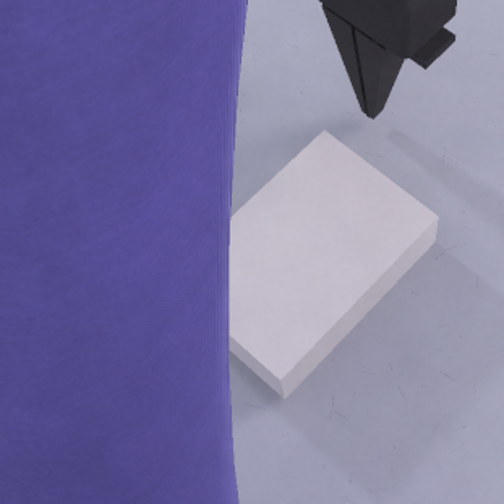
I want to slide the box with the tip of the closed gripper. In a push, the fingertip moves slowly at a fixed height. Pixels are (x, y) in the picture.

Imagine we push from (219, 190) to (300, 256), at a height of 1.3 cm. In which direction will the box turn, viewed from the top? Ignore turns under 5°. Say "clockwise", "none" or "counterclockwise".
none
